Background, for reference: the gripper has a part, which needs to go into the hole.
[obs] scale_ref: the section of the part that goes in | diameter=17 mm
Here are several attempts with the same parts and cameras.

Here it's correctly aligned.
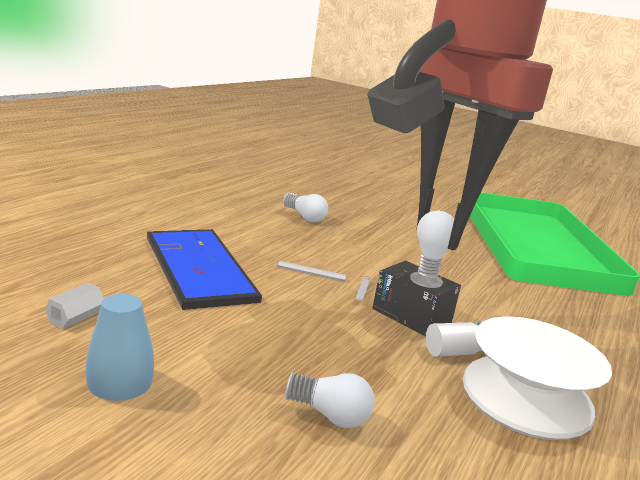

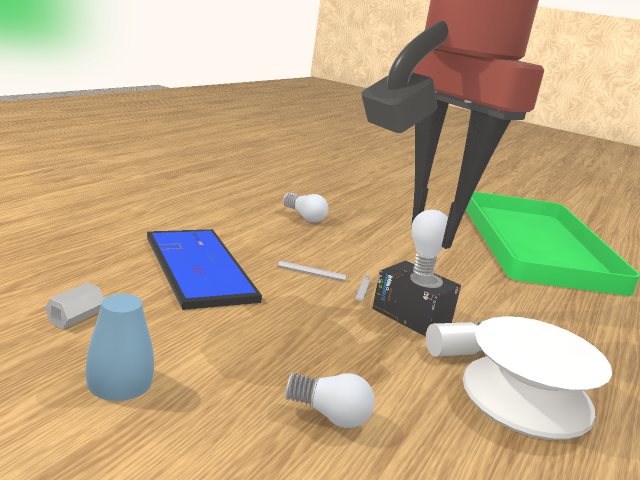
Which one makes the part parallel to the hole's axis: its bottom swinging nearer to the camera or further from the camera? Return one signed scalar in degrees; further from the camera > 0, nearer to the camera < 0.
+1

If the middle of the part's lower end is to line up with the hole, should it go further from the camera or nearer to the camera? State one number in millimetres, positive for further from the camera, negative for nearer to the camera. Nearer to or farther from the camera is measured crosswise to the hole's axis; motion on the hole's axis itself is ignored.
-3.5
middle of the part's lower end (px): [423, 272]
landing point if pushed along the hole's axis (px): [422, 276]

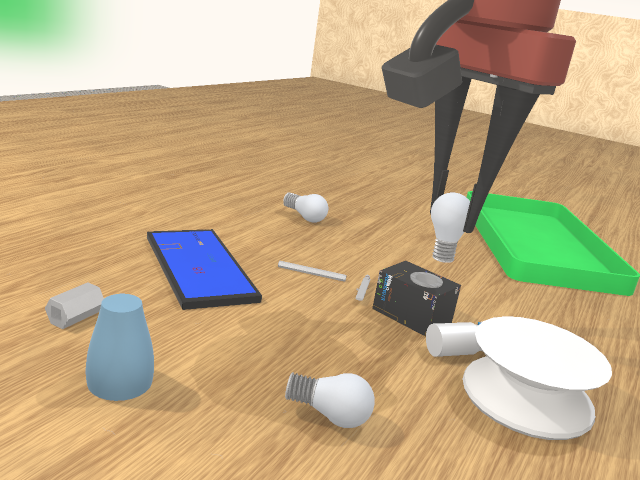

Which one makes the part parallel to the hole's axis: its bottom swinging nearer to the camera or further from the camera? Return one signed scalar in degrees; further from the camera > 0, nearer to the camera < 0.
+1

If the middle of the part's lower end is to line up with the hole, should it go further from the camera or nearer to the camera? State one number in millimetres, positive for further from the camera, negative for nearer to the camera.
+10.0
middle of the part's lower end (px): [442, 258]
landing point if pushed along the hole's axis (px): [436, 286]

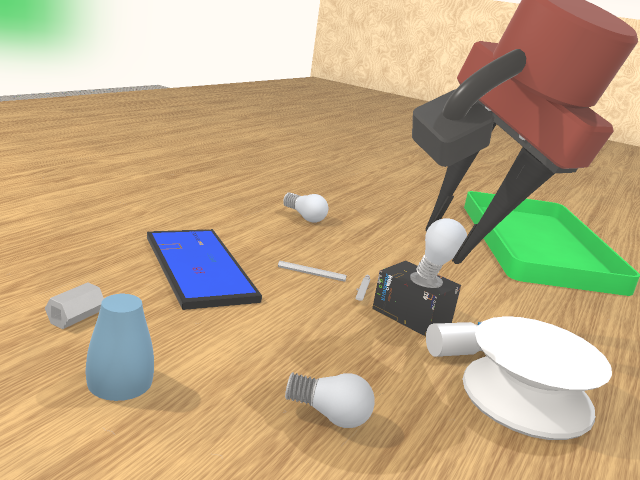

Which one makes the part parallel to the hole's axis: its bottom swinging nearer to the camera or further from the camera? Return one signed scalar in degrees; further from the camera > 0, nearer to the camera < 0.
-13
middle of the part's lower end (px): [425, 273]
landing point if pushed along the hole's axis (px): [424, 278]

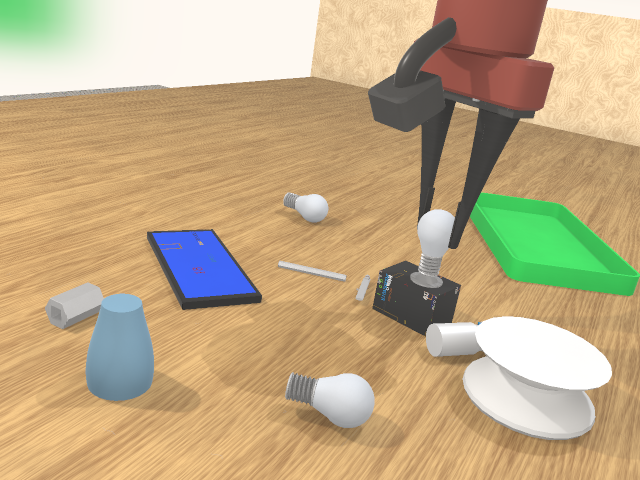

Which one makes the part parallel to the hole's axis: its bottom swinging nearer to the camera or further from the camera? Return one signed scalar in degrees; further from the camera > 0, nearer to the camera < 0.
0

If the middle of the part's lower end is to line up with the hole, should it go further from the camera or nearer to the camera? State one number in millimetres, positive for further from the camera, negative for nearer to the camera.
+0.3
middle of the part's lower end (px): [428, 272]
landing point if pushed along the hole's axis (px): [426, 279]

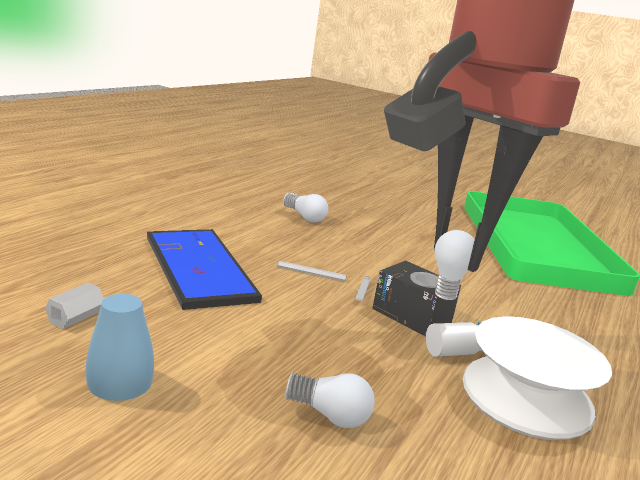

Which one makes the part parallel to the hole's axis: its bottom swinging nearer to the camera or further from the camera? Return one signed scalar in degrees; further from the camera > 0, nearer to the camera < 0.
0

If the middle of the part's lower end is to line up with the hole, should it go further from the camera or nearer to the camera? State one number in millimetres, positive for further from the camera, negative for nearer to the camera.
+22.5
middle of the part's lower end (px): [445, 295]
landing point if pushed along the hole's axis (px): [445, 295]
